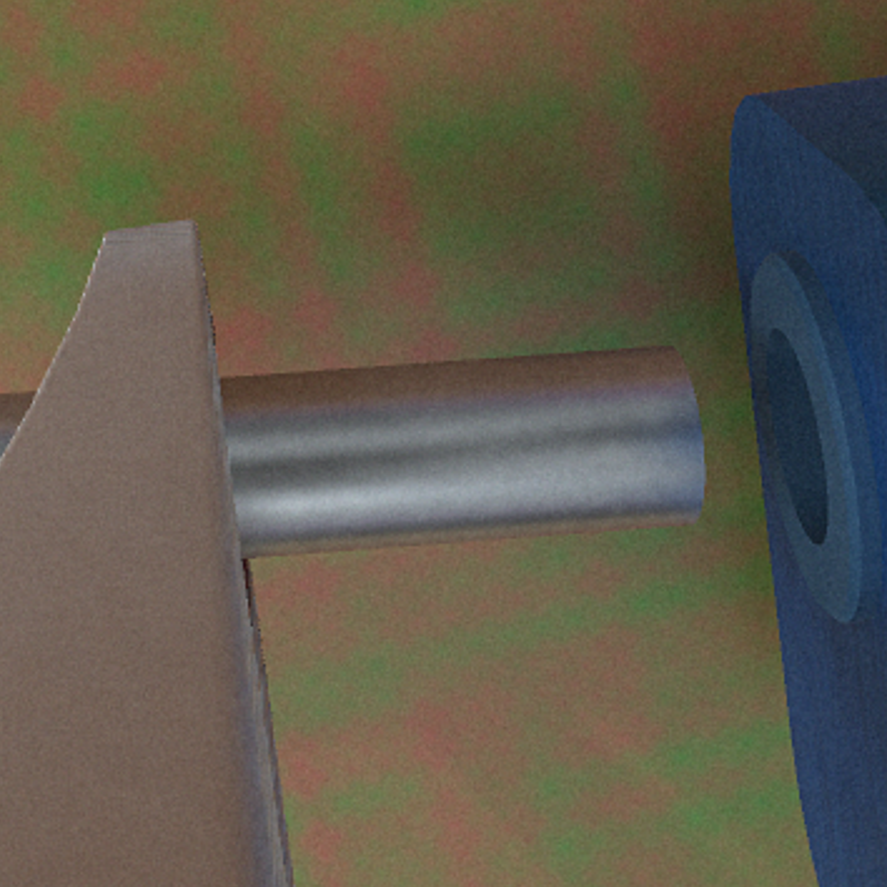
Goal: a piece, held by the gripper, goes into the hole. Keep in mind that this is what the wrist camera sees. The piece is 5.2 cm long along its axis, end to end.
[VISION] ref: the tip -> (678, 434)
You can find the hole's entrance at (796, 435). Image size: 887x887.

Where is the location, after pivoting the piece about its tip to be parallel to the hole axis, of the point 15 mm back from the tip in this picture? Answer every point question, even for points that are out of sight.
(381, 473)
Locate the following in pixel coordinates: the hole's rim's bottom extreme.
(817, 545)
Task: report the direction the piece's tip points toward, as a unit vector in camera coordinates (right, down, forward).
[1.00, -0.06, 0.04]
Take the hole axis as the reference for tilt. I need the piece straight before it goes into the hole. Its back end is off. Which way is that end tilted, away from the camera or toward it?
Toward the camera.
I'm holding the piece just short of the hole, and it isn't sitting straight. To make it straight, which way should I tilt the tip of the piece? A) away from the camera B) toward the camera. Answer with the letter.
B
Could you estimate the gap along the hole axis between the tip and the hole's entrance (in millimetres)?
5
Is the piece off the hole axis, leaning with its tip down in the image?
Yes
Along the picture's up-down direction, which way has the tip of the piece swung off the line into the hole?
Downward
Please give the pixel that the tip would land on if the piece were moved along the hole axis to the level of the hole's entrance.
(776, 421)
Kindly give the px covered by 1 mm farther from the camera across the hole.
4.3
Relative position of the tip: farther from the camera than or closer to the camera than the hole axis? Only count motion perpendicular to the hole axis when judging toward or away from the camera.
Farther
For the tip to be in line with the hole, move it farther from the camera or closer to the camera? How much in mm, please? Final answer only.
4 mm closer
